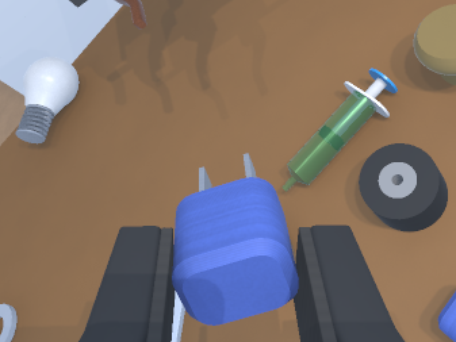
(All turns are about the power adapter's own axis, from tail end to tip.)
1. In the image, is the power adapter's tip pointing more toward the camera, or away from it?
away
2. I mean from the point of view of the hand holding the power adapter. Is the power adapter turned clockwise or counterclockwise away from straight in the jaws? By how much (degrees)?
counterclockwise, 19°
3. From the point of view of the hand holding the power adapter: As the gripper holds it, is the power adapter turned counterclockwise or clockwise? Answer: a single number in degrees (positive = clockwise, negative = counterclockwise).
-19
